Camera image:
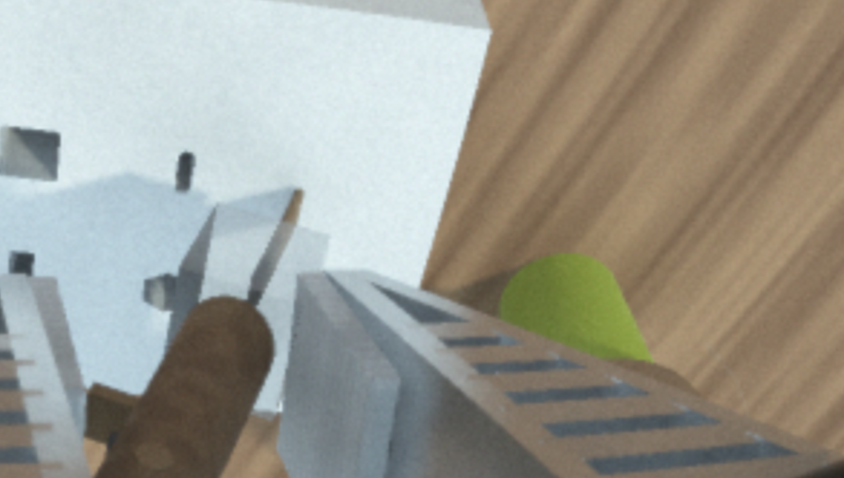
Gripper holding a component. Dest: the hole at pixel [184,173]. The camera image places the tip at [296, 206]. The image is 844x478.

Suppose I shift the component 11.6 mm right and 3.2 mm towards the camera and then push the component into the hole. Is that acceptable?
No. That move goes the wrong way. Swing the component's back end 15° right and 7° away from the camera, pivoting on its tip. Shift the component 11.6 mm left and 3.2 mm towards the camera. Then guide it straight in.

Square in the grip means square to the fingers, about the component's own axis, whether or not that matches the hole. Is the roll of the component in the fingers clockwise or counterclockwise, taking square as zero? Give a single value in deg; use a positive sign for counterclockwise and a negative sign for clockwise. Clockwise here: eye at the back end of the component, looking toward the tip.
-2

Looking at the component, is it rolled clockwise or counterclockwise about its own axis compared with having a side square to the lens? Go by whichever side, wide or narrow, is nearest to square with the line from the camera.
Counterclockwise
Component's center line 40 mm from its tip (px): [174, 449]
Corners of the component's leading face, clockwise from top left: [295, 186], [305, 189], [297, 225], [287, 222]
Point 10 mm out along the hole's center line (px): [180, 232]
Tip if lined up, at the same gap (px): [184, 179]
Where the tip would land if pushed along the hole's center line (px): [296, 199]
